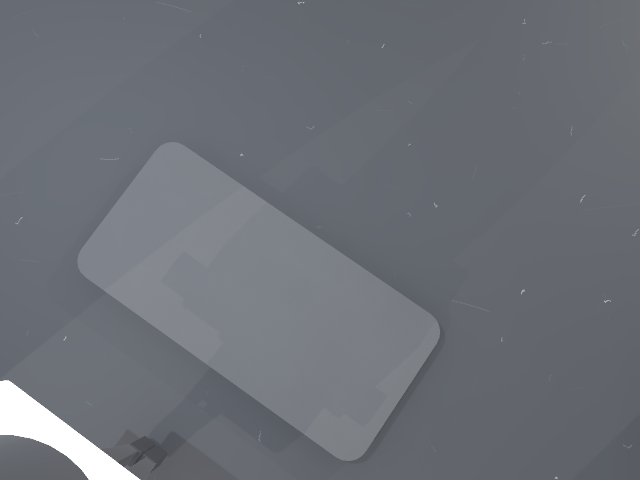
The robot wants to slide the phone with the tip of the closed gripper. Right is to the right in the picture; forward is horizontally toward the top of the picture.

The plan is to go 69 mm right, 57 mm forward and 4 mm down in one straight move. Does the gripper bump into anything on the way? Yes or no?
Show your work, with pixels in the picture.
Path of the gripper's tip: (151, 450) to (309, 320)
Height above the table: 5 mm to 0 mm
After 43 mm, a finger hits the phone at (221, 373).
Answer: Yes
